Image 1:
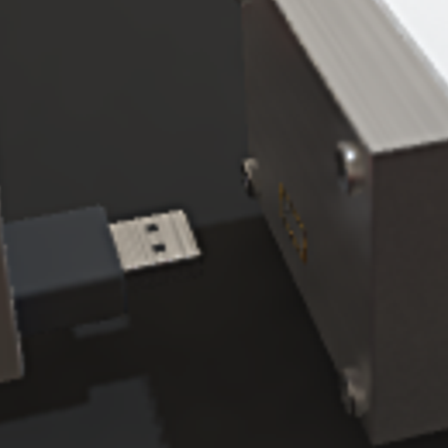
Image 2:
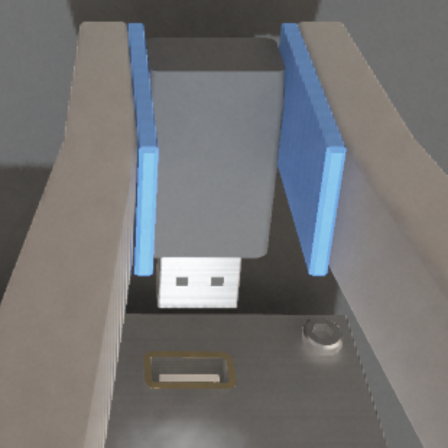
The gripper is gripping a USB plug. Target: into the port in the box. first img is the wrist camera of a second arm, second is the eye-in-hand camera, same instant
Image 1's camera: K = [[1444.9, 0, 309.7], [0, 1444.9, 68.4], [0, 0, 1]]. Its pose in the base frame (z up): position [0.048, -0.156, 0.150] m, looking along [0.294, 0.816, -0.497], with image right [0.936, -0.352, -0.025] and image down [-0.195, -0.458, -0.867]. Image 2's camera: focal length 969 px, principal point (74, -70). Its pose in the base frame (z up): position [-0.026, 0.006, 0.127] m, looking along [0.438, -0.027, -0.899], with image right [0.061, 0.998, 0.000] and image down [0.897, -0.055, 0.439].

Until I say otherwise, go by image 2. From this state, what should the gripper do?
It's lined up and straight, so slide it straight in.
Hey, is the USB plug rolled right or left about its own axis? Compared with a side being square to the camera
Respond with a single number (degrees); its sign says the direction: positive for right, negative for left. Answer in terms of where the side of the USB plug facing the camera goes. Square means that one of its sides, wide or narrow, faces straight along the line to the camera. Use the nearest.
10
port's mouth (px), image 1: (292, 223)
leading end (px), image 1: (193, 242)
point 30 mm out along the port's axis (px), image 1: (101, 260)
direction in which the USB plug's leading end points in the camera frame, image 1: [0.96, -0.17, 0.24]
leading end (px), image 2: (195, 297)
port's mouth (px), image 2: (189, 369)
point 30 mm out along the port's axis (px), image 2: (201, 227)
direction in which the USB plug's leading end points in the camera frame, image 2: [0.00, 0.90, 0.44]
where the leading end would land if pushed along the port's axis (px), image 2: (189, 369)
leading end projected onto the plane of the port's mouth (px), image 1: (292, 223)
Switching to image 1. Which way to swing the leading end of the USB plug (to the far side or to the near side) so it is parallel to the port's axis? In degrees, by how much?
0°
